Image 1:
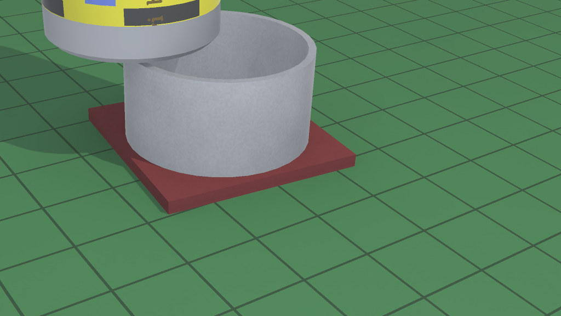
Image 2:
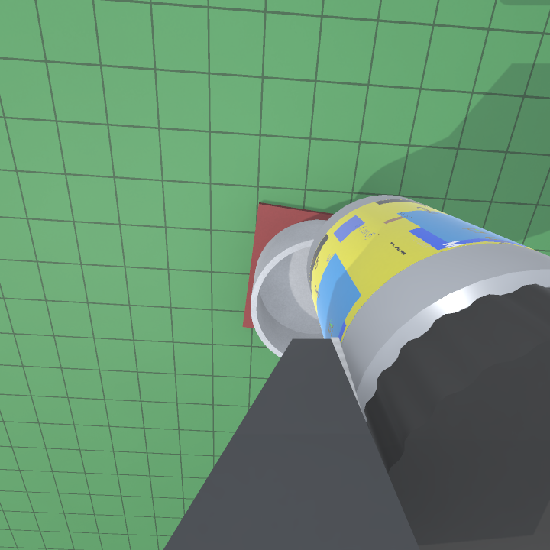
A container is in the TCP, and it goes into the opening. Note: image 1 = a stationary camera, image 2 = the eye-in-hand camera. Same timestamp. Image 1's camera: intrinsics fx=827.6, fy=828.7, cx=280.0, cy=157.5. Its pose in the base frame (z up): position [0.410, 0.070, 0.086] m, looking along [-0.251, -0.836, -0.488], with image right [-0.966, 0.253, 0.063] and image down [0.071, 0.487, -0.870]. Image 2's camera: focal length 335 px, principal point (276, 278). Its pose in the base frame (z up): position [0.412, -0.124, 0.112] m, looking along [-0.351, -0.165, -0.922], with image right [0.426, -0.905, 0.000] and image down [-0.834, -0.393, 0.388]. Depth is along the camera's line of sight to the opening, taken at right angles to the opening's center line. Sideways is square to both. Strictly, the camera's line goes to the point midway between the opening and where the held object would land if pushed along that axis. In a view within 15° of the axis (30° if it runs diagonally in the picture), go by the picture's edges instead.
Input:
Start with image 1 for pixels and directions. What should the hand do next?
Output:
Shift the container 27 mm right and 5 mm to the near side. Then push it straight in.
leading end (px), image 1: (133, 33)
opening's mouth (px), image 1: (220, 42)
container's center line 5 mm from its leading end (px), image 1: (133, 17)
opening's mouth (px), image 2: (323, 308)
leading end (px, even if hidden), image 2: (375, 264)
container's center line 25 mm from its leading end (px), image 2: (398, 291)
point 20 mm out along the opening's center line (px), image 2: (330, 334)
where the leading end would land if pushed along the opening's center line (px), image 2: (374, 264)
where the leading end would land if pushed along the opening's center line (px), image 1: (133, 35)
